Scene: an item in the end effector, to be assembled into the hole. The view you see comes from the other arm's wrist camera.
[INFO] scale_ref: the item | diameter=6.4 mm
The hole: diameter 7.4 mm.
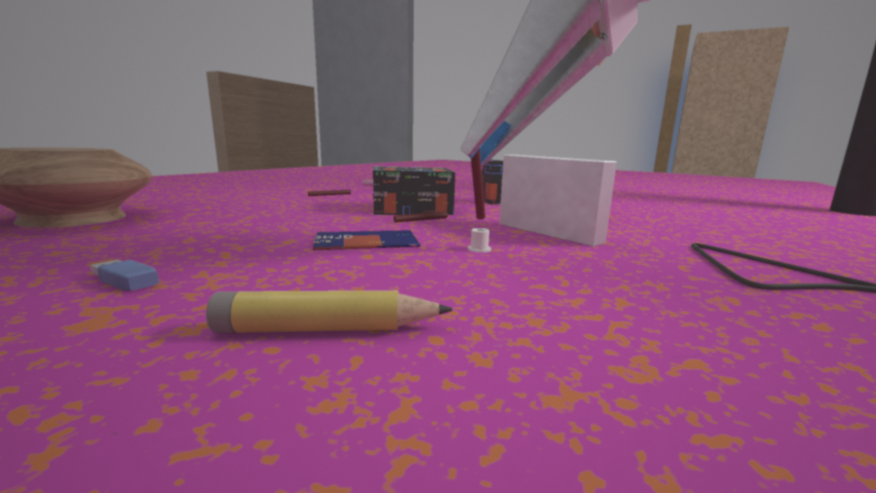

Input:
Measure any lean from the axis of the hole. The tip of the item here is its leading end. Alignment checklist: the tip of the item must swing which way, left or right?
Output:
left

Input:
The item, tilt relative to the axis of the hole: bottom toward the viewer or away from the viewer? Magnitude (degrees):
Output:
Away, 19 degrees

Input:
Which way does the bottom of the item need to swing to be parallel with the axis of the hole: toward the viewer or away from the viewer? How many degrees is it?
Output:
Toward, 19 degrees

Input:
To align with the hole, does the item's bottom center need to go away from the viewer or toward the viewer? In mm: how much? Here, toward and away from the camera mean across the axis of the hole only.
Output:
Hard to tell from this view: probably between 5 mm toward and 9 mm away. A closer look or another angle would help.

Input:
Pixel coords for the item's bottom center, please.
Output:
[480, 217]

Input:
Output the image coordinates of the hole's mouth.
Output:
[480, 230]

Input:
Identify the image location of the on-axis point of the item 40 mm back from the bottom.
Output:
[475, 162]

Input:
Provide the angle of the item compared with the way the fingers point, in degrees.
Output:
48 degrees

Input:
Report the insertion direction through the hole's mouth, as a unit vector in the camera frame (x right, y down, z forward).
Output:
[-0.03, 0.96, 0.27]

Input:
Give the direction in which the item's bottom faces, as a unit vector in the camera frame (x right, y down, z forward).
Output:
[0.11, 0.83, 0.55]

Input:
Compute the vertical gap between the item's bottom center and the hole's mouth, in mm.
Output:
9 mm

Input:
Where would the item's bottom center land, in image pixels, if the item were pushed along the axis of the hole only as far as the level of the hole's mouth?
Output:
[480, 230]

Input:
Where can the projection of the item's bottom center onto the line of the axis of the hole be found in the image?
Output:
[481, 217]
